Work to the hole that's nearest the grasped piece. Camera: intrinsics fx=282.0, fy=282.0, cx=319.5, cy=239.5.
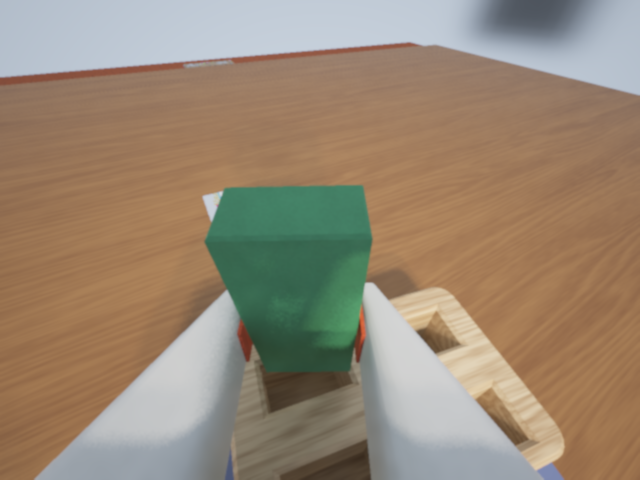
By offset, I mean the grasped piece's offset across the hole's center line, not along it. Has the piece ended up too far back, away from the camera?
Yes

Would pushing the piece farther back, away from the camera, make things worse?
Yes

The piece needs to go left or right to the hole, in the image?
Left

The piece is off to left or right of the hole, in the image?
Right

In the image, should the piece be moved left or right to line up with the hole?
Left

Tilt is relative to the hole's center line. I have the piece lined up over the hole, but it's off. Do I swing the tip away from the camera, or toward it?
Toward the camera.

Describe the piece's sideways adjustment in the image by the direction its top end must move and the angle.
Right, 3°

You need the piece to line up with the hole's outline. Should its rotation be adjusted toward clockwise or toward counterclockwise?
It should be adjusted toward counterclockwise.

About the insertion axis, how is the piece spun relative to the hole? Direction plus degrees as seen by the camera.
CW 19°
